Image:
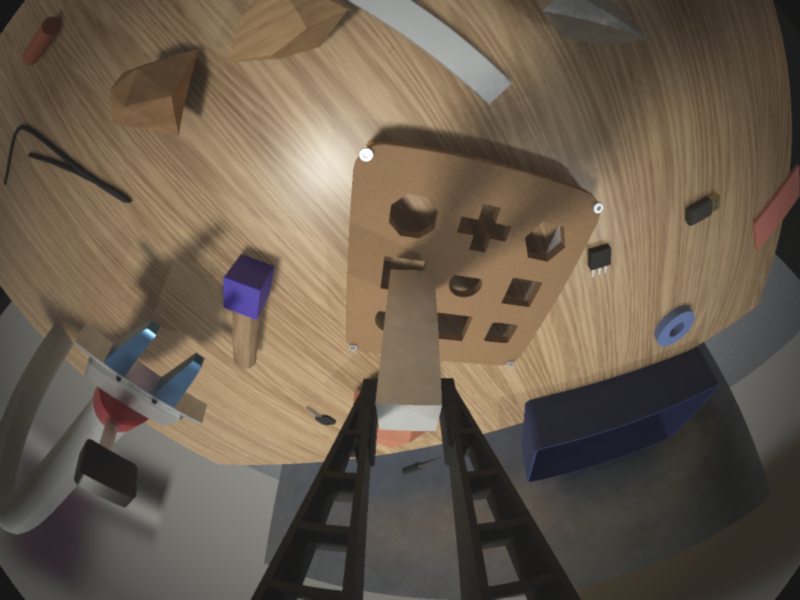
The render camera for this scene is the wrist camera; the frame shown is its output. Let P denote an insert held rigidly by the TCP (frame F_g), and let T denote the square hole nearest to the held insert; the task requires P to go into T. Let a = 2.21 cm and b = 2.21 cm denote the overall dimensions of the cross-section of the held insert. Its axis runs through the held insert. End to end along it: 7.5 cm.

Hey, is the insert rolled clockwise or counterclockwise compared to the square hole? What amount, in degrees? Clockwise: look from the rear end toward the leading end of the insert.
counterclockwise, 8°
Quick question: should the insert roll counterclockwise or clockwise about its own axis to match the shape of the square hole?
clockwise
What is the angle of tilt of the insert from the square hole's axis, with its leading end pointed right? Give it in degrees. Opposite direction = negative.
1
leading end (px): [411, 287]
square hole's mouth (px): [402, 275]
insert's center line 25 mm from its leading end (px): [411, 321]
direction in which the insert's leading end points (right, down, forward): [0.05, -0.67, 0.74]
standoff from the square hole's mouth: 9 mm
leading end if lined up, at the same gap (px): [402, 285]
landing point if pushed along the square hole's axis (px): [412, 276]
